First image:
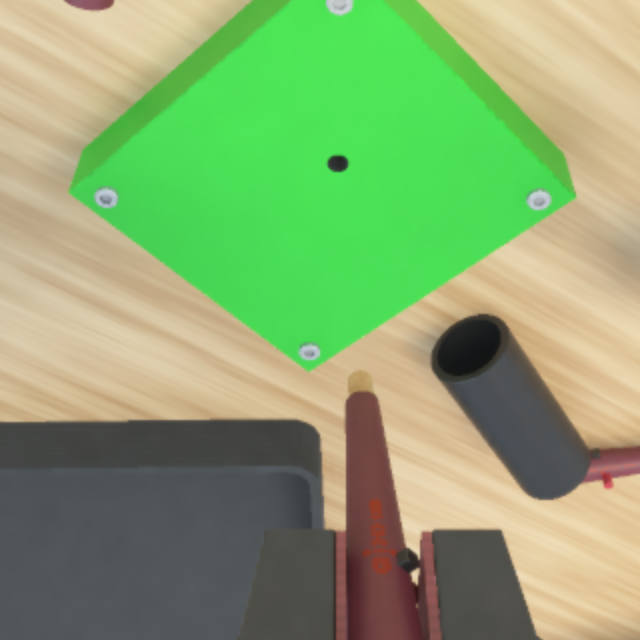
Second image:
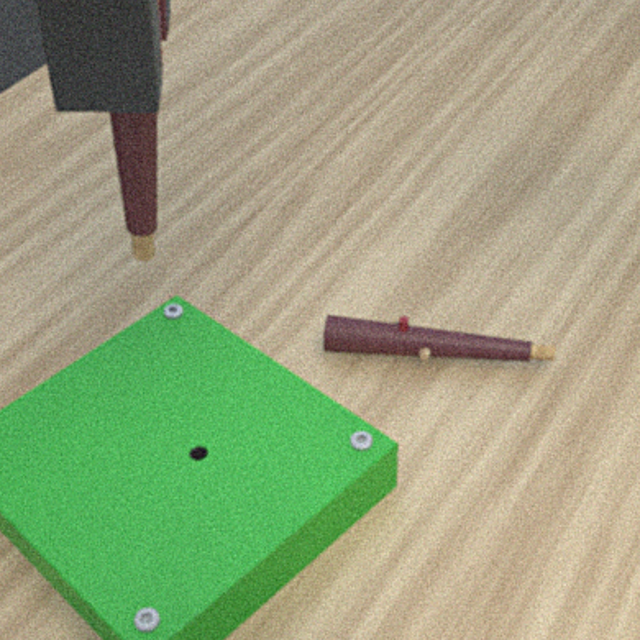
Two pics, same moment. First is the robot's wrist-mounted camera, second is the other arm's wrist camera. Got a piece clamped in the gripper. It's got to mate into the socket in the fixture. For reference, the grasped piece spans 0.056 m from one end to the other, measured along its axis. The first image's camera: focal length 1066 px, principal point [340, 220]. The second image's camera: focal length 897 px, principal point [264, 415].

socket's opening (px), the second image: [198, 453]
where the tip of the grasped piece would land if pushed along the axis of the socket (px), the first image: [355, 168]
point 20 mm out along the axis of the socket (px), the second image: [184, 388]
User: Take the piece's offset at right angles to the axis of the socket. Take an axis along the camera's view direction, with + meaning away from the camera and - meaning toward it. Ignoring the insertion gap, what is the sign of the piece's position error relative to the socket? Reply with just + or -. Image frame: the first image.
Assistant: +
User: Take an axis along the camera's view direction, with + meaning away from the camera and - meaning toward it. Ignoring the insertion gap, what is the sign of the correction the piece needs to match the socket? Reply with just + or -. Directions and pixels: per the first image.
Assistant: -
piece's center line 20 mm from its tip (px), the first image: [368, 473]
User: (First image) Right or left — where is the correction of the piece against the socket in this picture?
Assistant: Left
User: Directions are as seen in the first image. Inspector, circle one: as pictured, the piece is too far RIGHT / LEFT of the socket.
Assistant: Right
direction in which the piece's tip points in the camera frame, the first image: [-0.04, -0.51, 0.86]
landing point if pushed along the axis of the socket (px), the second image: [192, 466]
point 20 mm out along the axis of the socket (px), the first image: [337, 228]
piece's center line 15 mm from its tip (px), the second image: [138, 177]
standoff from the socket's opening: 55.6 mm
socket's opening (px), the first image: [337, 163]
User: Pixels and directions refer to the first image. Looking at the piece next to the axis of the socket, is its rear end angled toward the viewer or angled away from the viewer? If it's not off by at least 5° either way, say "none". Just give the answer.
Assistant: toward
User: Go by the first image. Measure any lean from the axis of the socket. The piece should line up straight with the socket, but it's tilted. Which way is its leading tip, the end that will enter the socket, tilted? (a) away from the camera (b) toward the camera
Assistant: a
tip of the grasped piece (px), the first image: [359, 379]
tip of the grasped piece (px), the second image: [143, 254]
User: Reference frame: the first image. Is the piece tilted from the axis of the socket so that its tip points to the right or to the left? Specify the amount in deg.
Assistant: 3° left
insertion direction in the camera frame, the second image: [0.09, 0.67, 0.74]
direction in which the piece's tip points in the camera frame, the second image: [-0.05, 0.64, 0.77]
